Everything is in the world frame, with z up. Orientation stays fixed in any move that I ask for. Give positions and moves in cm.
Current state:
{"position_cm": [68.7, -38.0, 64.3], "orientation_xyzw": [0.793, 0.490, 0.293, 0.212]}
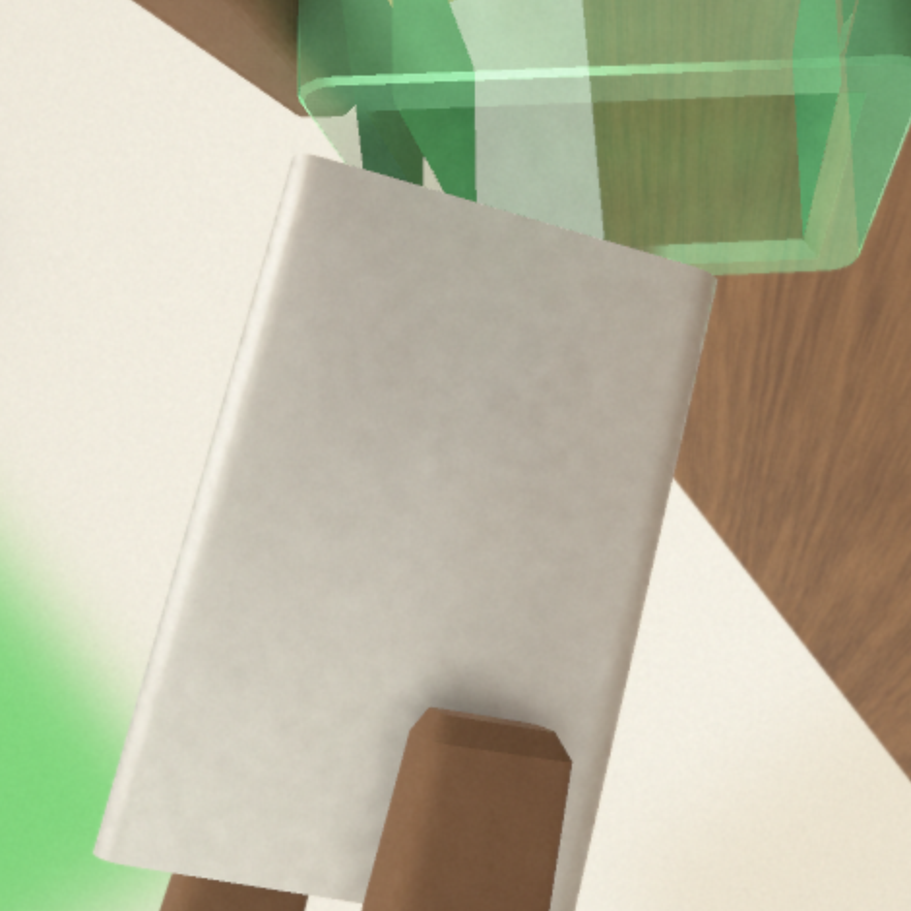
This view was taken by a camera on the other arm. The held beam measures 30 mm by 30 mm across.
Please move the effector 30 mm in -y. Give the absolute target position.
[68.7, -41.0, 64.3]
